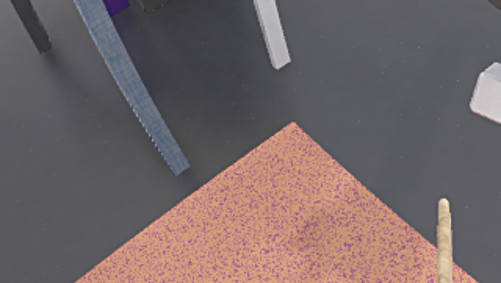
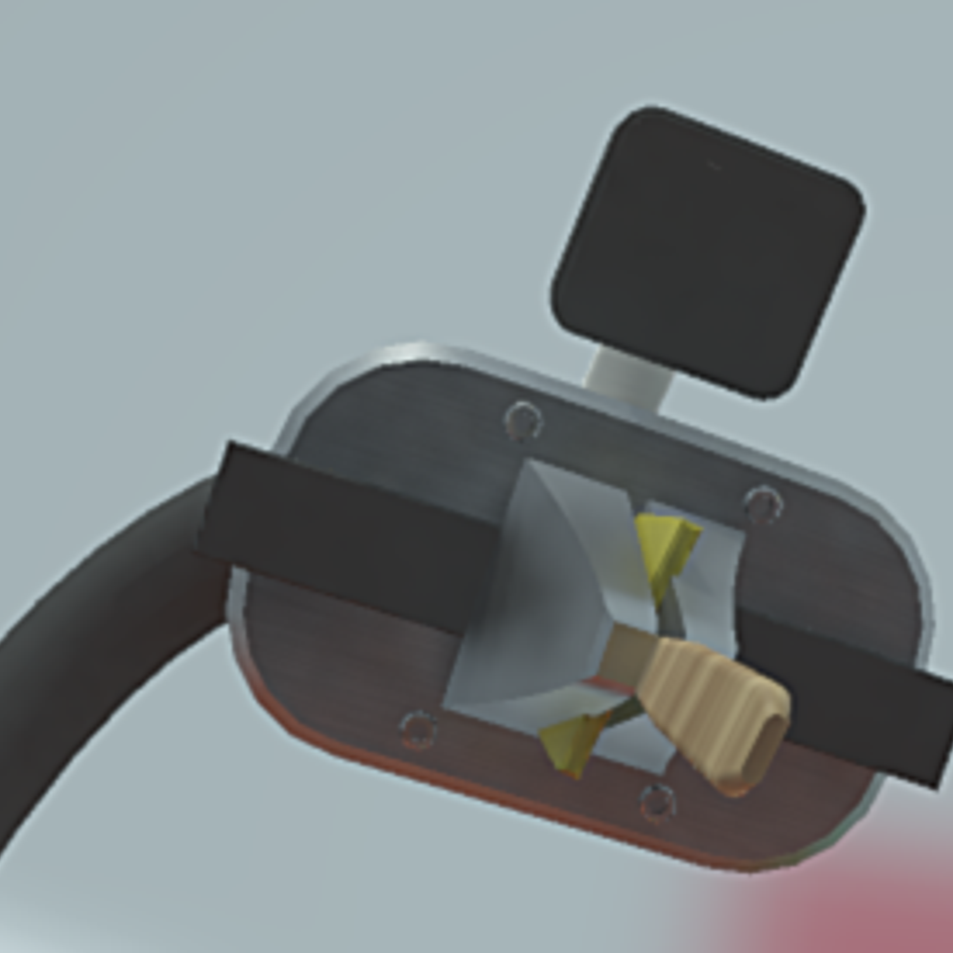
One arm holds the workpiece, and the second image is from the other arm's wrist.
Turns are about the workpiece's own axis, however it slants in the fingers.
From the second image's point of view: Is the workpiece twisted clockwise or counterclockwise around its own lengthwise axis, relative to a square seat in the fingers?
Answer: clockwise
